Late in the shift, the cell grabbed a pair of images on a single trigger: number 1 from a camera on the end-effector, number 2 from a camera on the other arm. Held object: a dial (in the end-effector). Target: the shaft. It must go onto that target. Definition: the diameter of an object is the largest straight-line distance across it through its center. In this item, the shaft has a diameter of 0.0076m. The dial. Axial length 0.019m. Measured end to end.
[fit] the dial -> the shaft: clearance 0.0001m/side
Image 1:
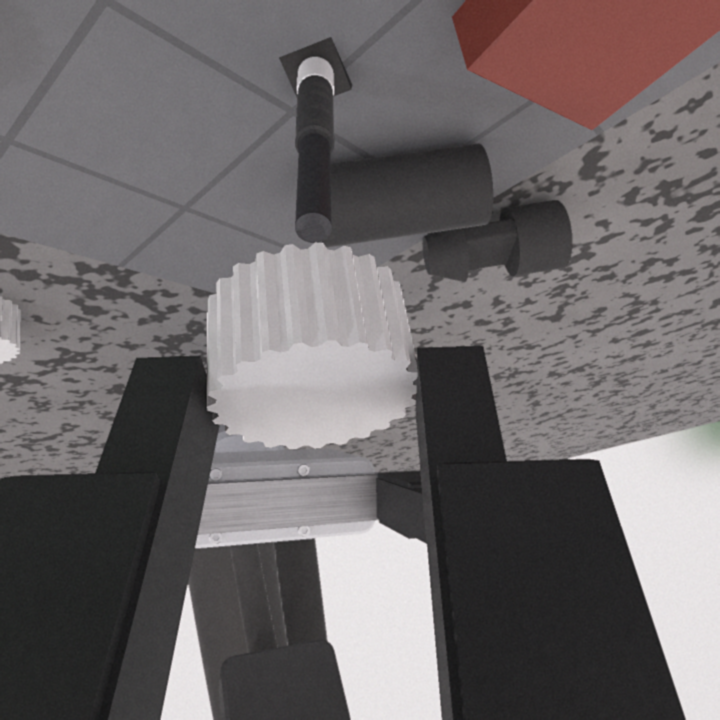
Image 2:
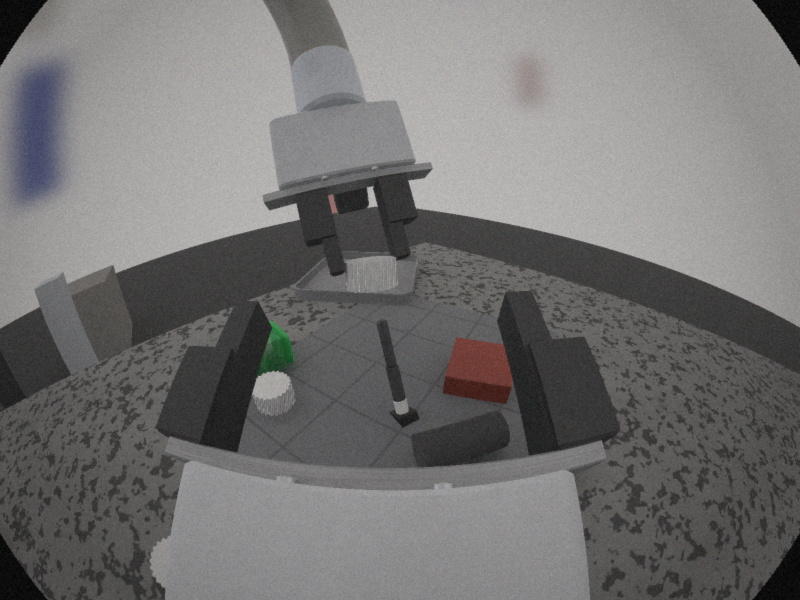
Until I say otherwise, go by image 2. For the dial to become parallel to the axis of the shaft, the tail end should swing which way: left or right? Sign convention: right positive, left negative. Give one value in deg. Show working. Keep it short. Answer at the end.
Leading end at [372, 286]
10 mm back along its center line: [371, 272]
If it were straight, that would be at [369, 272]
The difference has a component of 1.6 px right
At about 1.48 px/mm, that's 1.6 / 1.48 = 1.1 mm
Its tail end leans asin(1.1 / 10) = 6° that way, so its leading end points left
Answer: -6

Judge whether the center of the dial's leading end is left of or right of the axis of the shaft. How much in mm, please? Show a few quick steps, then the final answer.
Leading end at [372, 286], shaft at [381, 320]
Gap along the axis ≈ 23.9 mm
Pushed straight on, it lands at [380, 320]
Its miss has a component of 1.4 px left
Scale that way ≈ 1.45 px/mm
Offset = 1.4 / 1.45 = 1.0 mm
Answer: 1.0 mm left

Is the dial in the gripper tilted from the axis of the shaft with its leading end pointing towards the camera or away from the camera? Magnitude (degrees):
8° away

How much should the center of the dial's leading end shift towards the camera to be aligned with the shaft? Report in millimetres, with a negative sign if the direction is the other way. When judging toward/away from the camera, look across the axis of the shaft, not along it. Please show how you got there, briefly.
Image 2: leading end at [372, 286], shaft at [381, 320]
Image 1: leading end at [306, 311], shaft at [313, 232]
Let g be the gap along the axis, d the offset away from image 2's camera, and s the offset to the right in image 2
s ≈ -1.0 mm
In image 2 it looks 23.6 mm out along the axis: 0.98 g + 0.19 d = 23.6
In image 1 it looks 13.9 mm out along the axis: 0.6 g - 0.8 d + 0.03 s = 13.9
Solving: g = 24.0 mm, d = 0.6 mm
Answer: 0.6
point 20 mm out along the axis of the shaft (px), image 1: [312, 299]
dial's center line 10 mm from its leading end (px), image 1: [311, 357]
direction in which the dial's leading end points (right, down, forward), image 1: [-0.13, -0.83, 0.54]
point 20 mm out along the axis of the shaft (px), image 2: [375, 292]
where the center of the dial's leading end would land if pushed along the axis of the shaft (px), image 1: [308, 229]
